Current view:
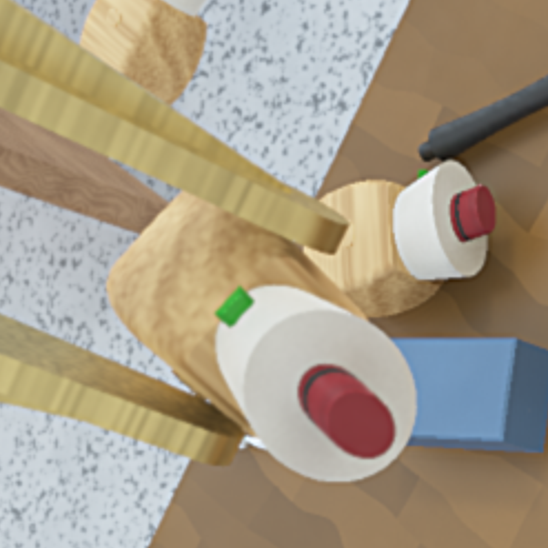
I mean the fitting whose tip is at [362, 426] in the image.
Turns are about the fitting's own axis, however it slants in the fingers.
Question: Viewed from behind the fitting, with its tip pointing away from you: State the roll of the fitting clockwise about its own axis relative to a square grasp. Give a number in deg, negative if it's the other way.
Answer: -19.8

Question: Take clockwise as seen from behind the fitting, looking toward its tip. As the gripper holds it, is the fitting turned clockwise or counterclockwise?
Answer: counterclockwise

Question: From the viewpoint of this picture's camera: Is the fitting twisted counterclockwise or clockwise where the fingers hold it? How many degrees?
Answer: clockwise, 19.8°

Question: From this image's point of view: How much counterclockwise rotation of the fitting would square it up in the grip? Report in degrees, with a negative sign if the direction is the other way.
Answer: +19.8
